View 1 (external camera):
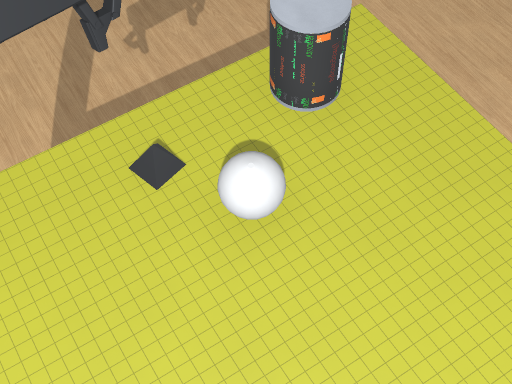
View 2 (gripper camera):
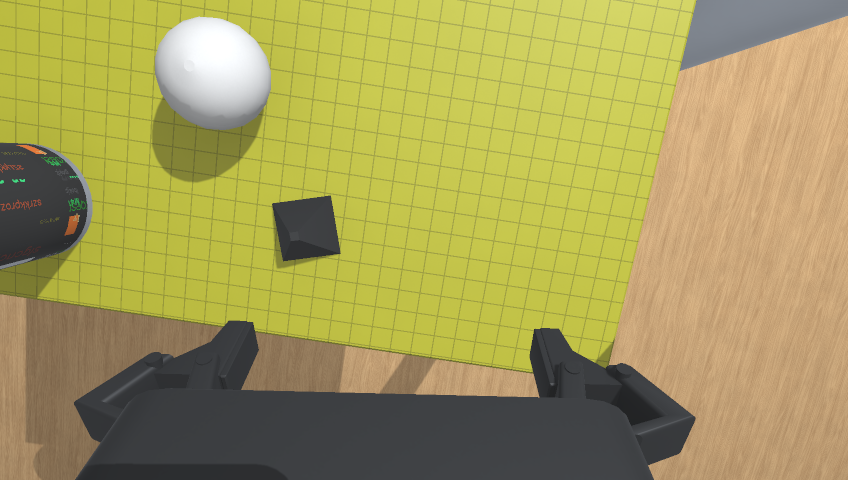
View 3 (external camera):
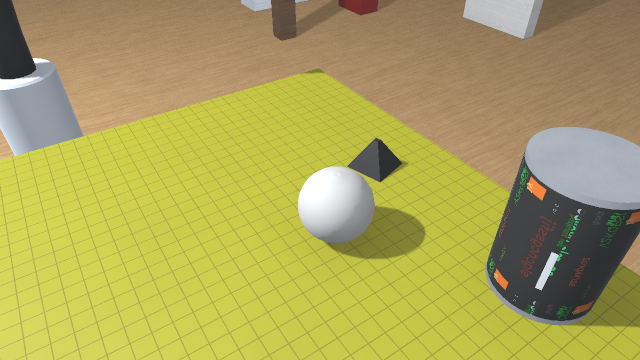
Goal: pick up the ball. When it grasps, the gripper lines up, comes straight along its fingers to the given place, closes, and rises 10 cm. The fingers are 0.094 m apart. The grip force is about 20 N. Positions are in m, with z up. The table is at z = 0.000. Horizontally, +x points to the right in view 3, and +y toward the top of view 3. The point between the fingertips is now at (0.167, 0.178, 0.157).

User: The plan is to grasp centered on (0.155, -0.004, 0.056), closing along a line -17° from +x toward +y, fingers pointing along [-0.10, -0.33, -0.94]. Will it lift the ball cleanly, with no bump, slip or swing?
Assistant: No
